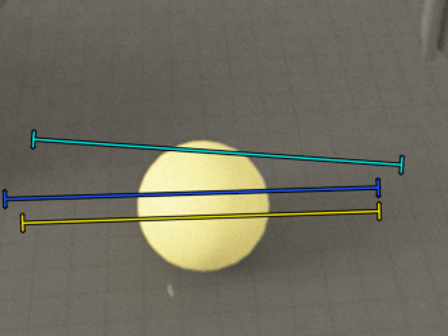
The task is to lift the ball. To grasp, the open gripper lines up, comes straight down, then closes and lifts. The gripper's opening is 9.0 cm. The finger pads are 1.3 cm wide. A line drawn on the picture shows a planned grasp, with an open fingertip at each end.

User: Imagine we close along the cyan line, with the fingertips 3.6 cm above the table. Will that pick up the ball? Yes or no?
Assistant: No
